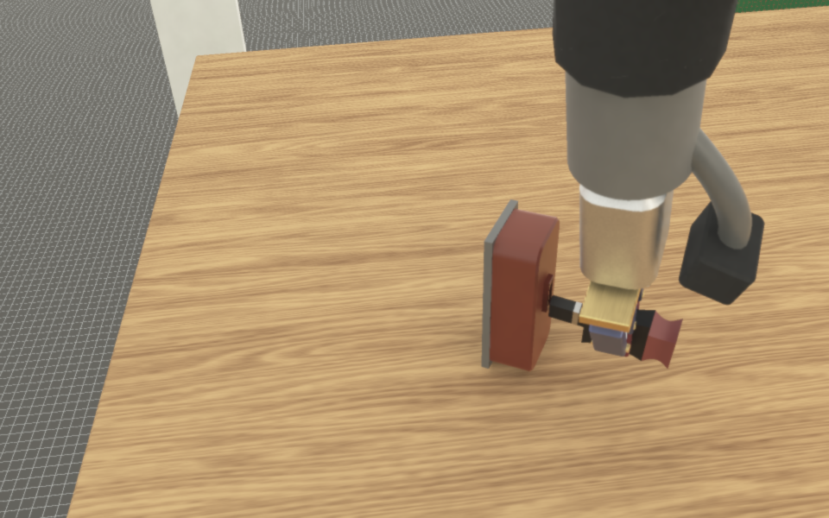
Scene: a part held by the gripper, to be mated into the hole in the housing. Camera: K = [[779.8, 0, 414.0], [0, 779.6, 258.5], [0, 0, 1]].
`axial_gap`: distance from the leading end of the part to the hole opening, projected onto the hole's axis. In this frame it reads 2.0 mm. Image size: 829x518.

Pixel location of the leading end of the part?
(550, 306)

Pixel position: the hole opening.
(550, 293)

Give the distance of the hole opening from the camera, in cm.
46.3 cm

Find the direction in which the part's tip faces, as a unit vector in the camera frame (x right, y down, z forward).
[-0.91, -0.27, 0.31]

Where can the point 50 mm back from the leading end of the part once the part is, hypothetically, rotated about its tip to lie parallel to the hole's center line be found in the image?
(637, 328)

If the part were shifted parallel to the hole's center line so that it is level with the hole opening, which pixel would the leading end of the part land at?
(546, 306)

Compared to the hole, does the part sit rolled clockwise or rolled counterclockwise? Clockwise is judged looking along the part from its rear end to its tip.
Counterclockwise

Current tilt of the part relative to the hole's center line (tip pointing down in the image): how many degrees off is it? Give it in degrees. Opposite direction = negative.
-3

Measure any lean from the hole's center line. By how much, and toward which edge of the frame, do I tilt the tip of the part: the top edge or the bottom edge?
3° toward the bottom edge

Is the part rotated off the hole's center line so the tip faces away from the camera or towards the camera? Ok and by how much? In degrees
Towards, 2 degrees

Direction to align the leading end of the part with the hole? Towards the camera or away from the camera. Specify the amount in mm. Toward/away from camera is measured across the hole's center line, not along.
Can't tell exactly from this view: somewhere between 1 mm towards and 13 mm away. I'd look again from closer, or from another side.
